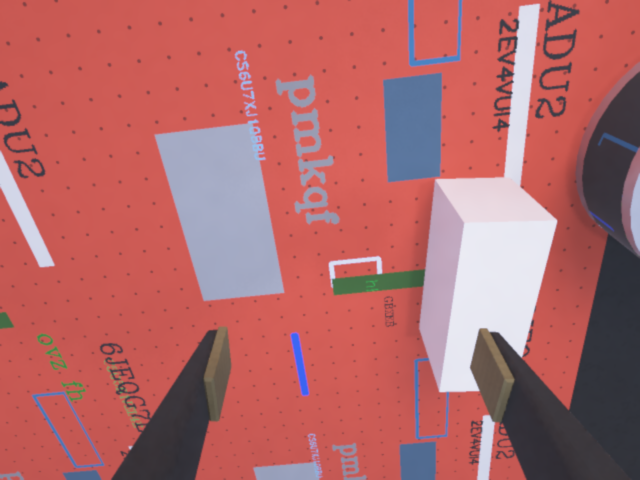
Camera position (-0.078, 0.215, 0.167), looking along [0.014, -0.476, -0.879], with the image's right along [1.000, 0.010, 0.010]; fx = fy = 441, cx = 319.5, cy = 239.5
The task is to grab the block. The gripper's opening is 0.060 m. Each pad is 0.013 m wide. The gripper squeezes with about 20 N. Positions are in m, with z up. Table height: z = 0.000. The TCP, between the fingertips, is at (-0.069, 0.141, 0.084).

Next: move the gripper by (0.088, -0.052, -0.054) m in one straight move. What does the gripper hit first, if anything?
The block
